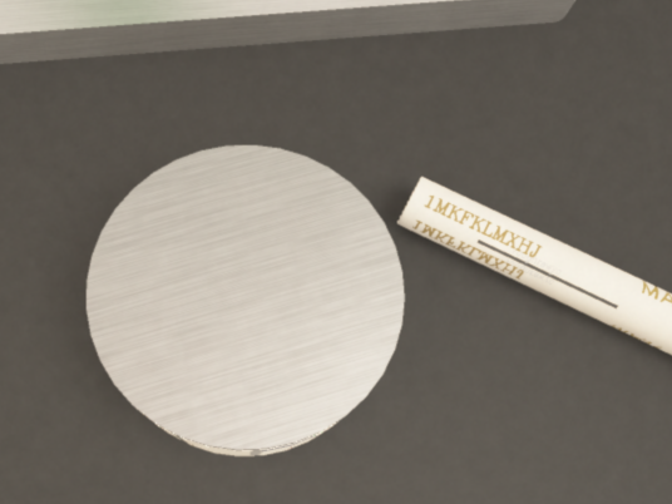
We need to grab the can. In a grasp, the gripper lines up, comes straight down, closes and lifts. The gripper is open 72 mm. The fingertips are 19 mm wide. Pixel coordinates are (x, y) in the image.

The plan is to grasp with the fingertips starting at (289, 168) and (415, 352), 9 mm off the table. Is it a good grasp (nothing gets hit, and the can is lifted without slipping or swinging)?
No
